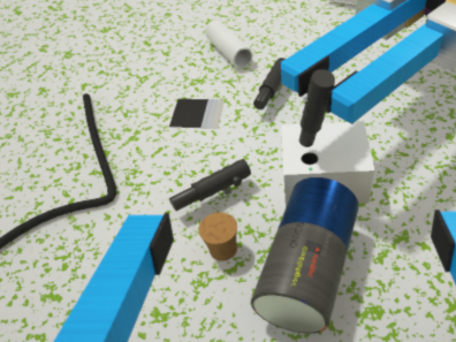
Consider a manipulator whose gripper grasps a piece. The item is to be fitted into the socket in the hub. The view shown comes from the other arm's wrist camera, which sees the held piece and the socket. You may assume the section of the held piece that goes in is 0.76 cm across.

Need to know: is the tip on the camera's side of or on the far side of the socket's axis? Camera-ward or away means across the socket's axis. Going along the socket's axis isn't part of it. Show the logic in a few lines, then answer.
Tip at x=306, y=141, socket at x=309, y=158
Gap along the axis ≈ 6.9 mm
Pushed straight in, it lands at x=306, y=151
Its miss has a component of 7.1 px away from the camera
Scale that way ≈ 1.45 px/mm
Offset = 7.1 / 1.45 = 4.9 mm
Answer: far side
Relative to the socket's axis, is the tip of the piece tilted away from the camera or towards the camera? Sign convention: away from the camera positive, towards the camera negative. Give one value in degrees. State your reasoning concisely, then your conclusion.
Tip at x=306, y=141
30 mm back along its center line: x=317, y=99
If it were straight, that would be at x=306, y=90
The difference has a component of 7.1 px towards the camera
At about 1.48 px/mm, that's 7.1 / 1.48 = 4.8 mm
Its back end leans asin(4.8 / 30) = 9° that way, so its tip points away from the camera
Answer: 9
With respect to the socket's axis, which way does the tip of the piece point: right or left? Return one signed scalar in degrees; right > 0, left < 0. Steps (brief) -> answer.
Tip at x=306, y=141
30 mm back along its center line: x=317, y=99
If it were straight, that would be at x=306, y=90
The difference has a component of 11.4 px right
At about 2.32 px/mm, that's 11.4 / 2.32 = 4.9 mm
Its back end leans asin(4.9 / 30) = 9° that way, so its tip points left
Answer: -9
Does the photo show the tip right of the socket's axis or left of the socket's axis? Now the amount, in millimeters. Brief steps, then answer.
Tip at x=306, y=141, socket at x=309, y=158
Gap along the axis ≈ 6.9 mm
Pushed straight in, it lands at x=306, y=151
Its miss has a component of 3.3 px left
Scale that way ≈ 2.03 px/mm
Offset = 3.3 / 2.03 = 1.6 mm
Answer: left, 1.6 mm
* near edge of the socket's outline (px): x=309, y=165
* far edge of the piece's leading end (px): x=306, y=135
